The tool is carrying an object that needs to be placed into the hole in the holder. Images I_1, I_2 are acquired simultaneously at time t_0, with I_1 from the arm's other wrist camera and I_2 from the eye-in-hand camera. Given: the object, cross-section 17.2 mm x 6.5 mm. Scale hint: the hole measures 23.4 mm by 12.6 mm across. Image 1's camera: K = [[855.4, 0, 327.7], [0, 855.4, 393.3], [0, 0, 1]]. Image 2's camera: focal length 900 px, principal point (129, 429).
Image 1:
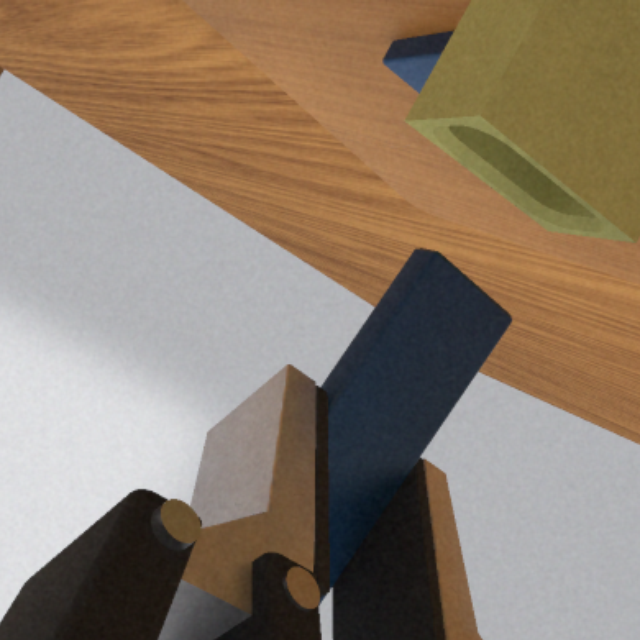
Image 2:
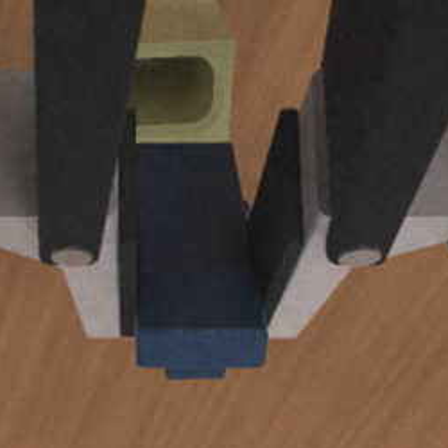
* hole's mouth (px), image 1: (518, 181)
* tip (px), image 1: (466, 282)
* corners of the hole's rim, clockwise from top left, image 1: (432, 133), (484, 131), (605, 229), (547, 222)
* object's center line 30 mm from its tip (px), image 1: (348, 455)
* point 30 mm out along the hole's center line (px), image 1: (409, 375)
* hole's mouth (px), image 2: (151, 95)
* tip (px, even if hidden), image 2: (183, 158)
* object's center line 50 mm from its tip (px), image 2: (199, 330)
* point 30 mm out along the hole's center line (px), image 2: (174, 175)
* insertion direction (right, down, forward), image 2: [-0.10, -0.69, 0.72]
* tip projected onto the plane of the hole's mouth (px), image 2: (172, 122)
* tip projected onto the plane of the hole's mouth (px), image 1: (515, 194)
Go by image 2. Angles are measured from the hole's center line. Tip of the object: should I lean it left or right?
Left.
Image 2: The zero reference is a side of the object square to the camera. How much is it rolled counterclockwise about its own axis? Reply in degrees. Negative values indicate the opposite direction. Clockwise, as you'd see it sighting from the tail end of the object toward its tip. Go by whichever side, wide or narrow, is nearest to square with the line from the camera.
-7.4
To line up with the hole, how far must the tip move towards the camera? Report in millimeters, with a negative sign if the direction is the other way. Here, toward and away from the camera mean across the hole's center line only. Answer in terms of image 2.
6.3
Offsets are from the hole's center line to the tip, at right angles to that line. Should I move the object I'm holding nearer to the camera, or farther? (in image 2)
I should move it nearer.
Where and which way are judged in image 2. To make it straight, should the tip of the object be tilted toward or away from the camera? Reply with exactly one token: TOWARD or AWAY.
TOWARD
